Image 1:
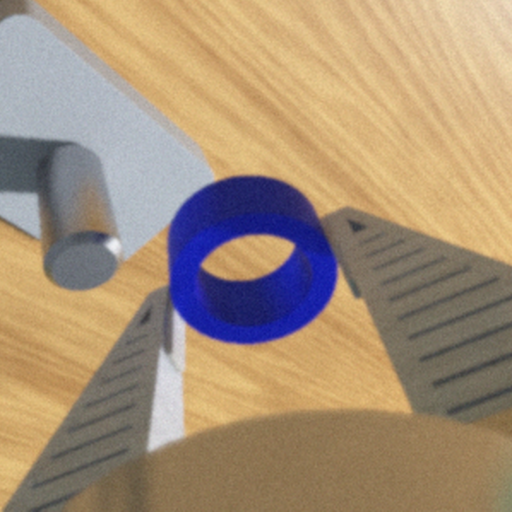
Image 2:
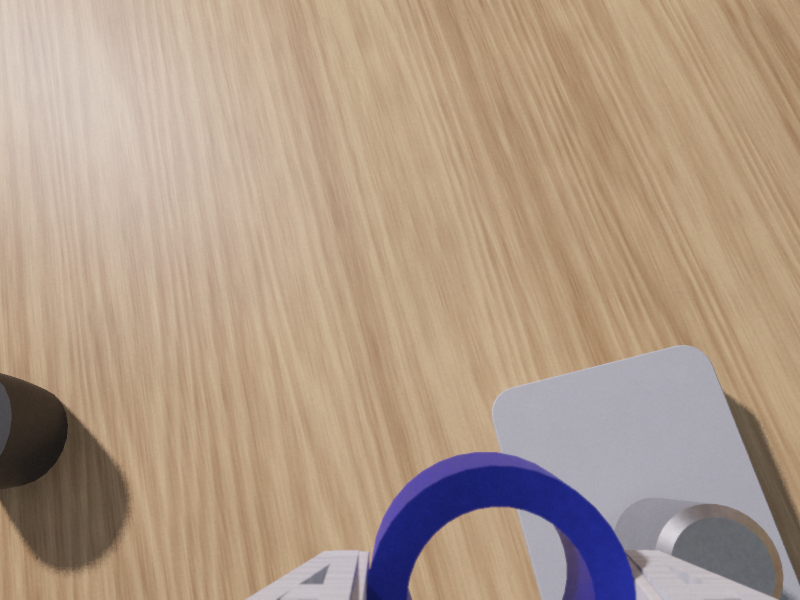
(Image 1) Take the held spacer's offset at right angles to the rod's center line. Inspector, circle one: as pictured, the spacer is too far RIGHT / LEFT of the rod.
Right
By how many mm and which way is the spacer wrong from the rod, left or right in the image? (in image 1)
35.8 mm right
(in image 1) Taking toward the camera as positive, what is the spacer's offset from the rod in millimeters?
8.6 mm
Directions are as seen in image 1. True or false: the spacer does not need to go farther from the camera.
False
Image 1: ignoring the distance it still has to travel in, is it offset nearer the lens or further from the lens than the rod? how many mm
nearer the lens, 8.6 mm
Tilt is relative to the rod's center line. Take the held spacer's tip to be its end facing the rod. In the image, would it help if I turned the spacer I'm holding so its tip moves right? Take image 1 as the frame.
No
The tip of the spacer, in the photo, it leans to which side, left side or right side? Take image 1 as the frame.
right
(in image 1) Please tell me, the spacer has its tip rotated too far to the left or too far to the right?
Too far to the right.
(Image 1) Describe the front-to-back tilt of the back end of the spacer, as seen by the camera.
Leaning toward the camera
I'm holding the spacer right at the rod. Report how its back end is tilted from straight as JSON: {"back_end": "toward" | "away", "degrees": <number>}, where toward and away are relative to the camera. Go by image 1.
{"back_end": "toward", "degrees": 7}
